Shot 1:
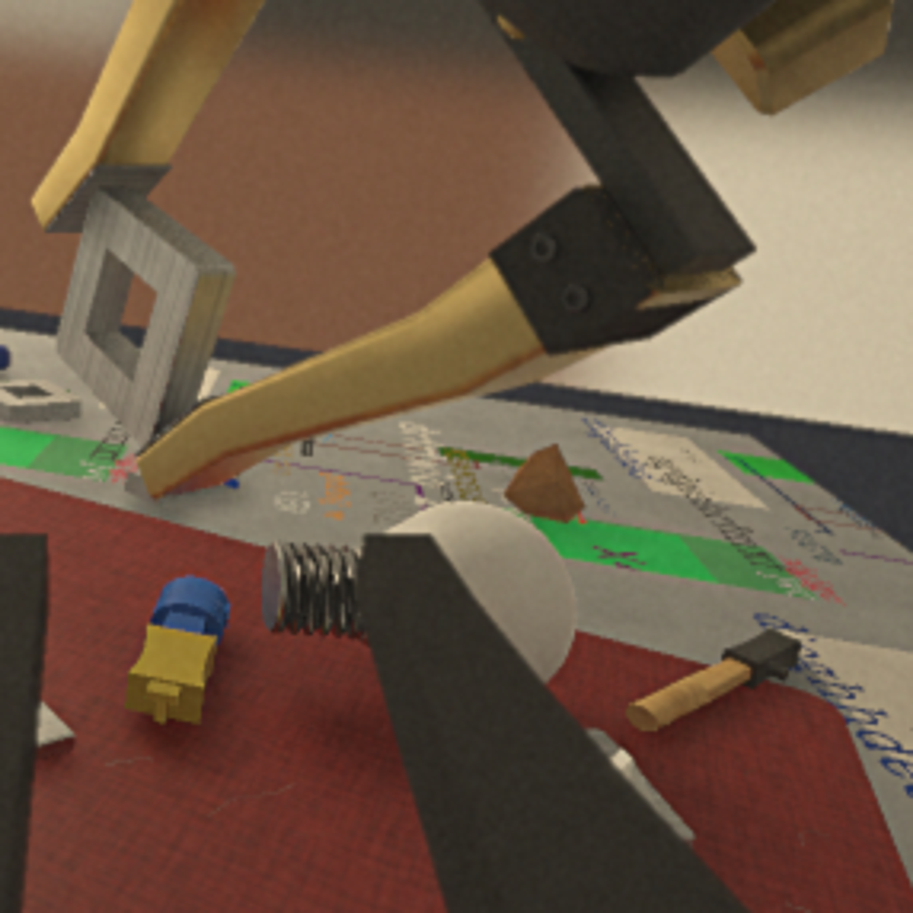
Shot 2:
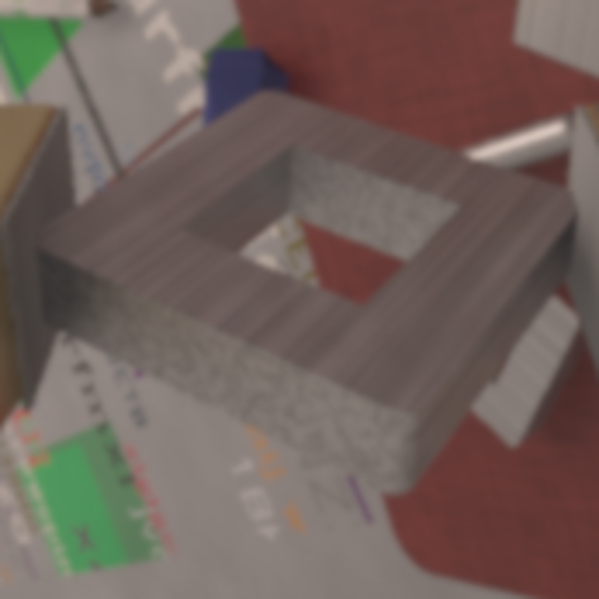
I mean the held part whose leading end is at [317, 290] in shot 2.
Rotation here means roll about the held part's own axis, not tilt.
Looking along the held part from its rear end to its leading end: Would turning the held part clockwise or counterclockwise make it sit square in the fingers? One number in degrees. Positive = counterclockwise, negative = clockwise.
31
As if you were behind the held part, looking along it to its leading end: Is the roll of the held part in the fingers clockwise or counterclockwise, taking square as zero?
Clockwise
